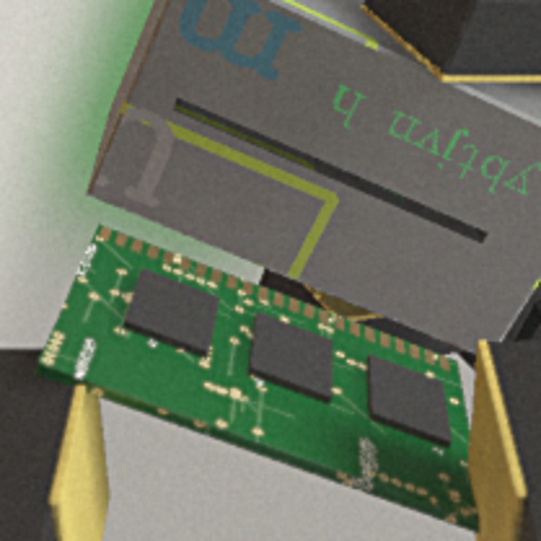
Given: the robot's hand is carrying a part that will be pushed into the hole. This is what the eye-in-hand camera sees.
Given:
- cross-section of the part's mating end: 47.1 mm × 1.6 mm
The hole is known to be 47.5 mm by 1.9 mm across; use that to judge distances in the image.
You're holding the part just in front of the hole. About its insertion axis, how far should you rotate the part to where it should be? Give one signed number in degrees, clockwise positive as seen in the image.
+3°
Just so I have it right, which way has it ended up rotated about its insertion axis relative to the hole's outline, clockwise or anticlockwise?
Anticlockwise
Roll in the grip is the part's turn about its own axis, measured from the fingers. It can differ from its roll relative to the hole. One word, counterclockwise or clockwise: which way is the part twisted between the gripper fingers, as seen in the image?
clockwise
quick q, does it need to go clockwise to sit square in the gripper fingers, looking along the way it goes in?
no
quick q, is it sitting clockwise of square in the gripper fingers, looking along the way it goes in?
yes
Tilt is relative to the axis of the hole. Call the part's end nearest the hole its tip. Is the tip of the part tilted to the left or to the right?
The tip is tilted to the right.
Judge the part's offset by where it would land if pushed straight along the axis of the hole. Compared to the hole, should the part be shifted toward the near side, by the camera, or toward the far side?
Toward the near side, 4.4 mm.
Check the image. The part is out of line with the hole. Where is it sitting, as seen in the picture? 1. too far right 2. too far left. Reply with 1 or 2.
2
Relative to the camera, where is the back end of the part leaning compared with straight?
Toward the camera
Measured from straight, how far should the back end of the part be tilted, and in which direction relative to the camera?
5°, away from the camera
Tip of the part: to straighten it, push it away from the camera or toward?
Toward
